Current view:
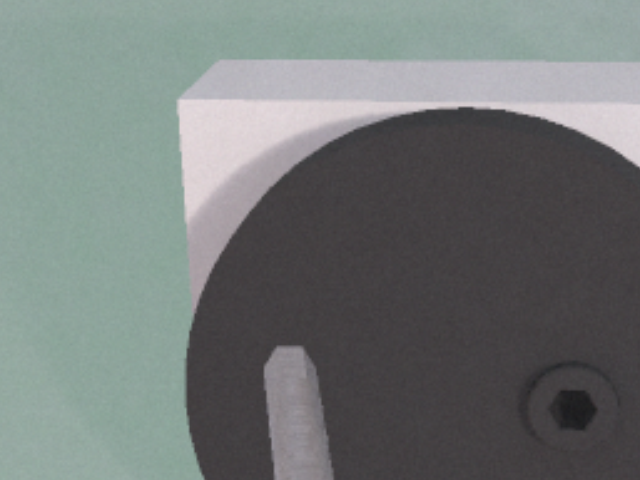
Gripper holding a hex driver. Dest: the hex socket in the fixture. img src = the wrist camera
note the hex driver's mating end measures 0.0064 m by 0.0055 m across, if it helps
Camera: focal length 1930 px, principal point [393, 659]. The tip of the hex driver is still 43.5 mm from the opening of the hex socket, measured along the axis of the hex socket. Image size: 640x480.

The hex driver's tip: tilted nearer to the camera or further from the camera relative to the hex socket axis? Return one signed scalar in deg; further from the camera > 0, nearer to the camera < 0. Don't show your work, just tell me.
-1
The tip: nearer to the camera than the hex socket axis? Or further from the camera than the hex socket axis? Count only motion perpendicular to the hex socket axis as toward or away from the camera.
nearer
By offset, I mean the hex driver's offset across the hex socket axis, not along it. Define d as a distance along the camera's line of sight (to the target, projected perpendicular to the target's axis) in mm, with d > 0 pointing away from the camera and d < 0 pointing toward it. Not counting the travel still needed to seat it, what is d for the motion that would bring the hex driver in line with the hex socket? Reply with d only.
11
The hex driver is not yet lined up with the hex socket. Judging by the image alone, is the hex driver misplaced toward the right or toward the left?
Toward the left
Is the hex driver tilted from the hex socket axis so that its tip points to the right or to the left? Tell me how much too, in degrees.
left, 14°
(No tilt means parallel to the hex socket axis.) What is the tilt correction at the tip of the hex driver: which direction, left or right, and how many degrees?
Right, 14°
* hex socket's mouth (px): [572, 410]
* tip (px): [289, 366]
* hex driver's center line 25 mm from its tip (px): [301, 460]
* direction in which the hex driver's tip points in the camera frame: [-0.10, -0.55, 0.83]
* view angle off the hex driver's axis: 25°
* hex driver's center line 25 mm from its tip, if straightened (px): [249, 442]
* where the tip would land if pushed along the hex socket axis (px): [343, 263]
